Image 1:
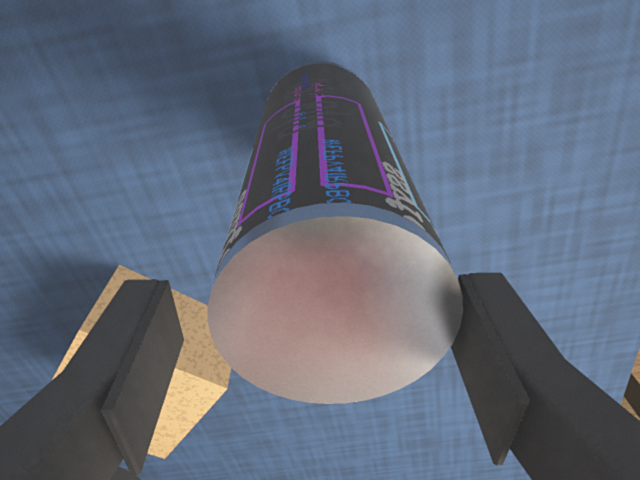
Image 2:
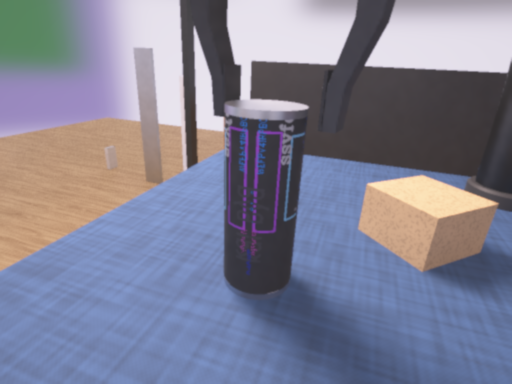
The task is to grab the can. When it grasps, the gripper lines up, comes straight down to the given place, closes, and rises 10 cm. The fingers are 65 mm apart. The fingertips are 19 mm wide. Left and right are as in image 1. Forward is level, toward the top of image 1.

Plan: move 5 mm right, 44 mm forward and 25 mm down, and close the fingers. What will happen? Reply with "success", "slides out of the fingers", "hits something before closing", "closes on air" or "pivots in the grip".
closes on air

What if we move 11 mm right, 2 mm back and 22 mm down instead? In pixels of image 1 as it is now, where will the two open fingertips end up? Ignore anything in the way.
(239, 261) and (468, 256)

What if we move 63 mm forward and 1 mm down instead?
(106, 6) and (515, 2)

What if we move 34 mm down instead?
(206, 233) and (420, 229)
